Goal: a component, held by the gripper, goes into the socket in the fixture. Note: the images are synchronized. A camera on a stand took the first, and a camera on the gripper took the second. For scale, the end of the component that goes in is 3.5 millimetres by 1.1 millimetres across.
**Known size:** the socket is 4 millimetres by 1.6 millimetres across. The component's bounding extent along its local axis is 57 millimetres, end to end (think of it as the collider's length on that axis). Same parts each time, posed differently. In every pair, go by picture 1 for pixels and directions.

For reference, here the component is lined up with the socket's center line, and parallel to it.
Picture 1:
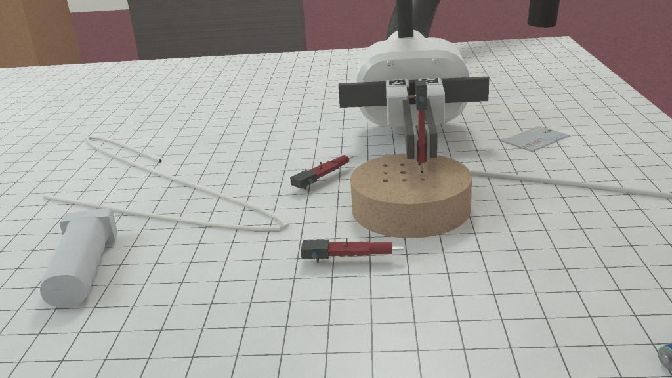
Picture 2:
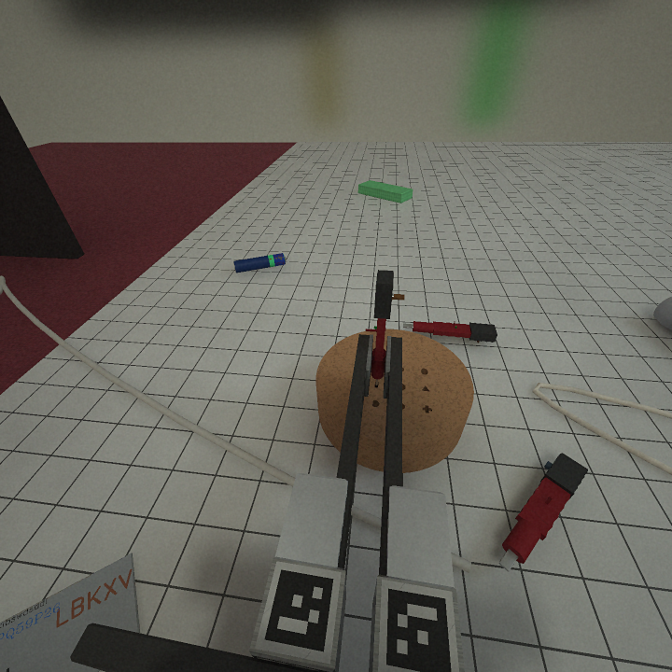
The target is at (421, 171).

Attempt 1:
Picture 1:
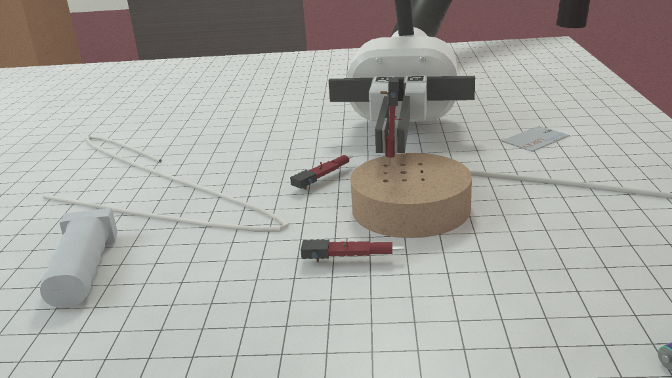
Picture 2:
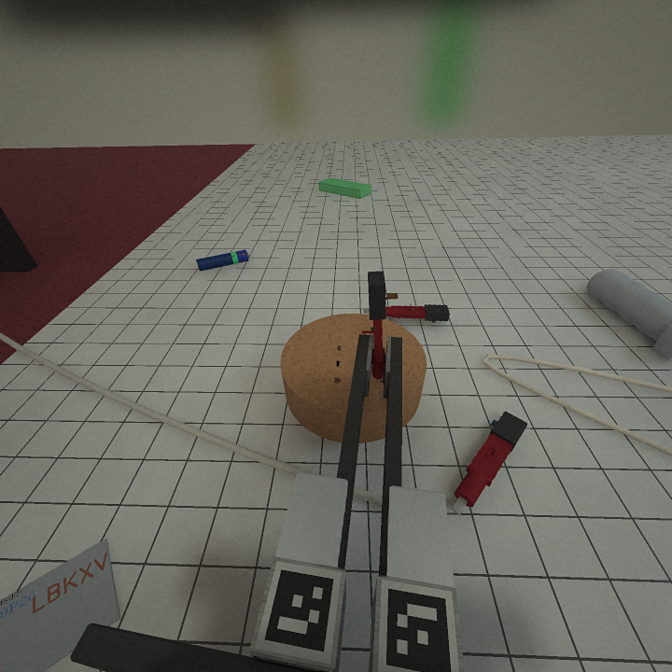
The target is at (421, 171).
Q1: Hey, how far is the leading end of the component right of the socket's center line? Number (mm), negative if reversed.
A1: -20.5
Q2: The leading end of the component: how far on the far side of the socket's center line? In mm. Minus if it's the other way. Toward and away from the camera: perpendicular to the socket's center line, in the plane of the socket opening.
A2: 11.9
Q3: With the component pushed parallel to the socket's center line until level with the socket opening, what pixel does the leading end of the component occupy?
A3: (389, 164)

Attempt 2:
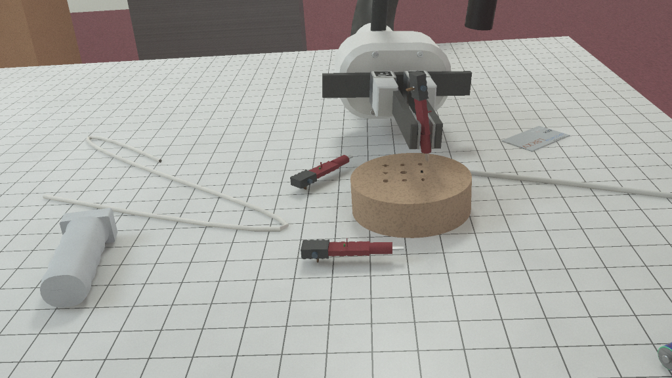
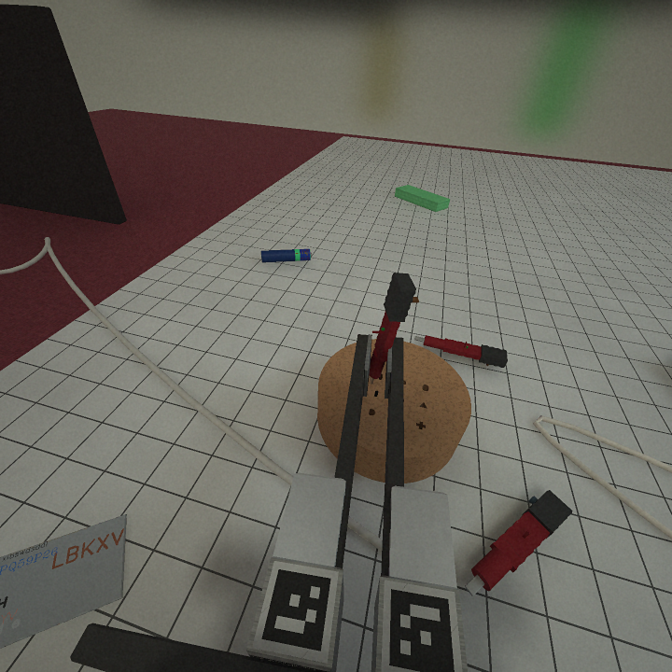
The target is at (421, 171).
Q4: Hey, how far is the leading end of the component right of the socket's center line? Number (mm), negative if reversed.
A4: 3.5
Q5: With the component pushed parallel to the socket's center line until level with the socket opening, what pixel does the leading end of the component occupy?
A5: (427, 171)

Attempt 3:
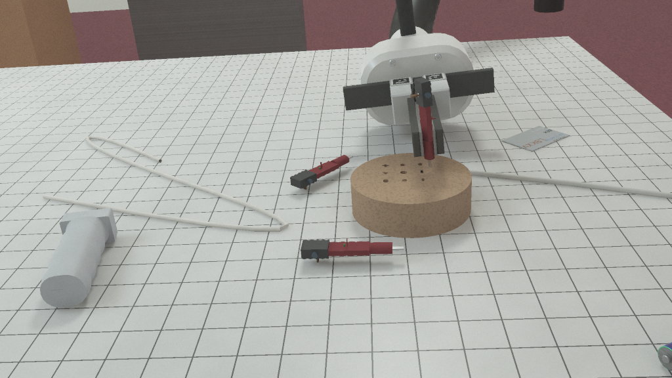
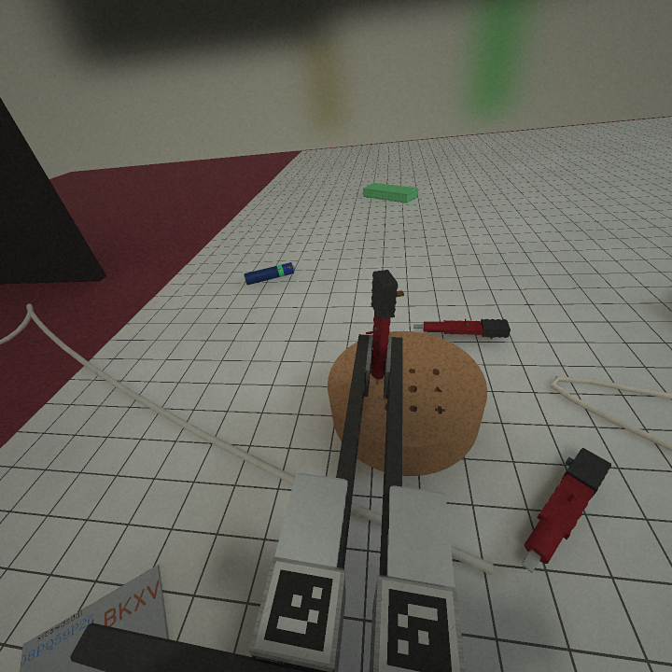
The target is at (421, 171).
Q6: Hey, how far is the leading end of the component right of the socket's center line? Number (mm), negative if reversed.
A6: 5.3
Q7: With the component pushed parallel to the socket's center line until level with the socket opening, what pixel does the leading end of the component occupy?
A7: (430, 171)
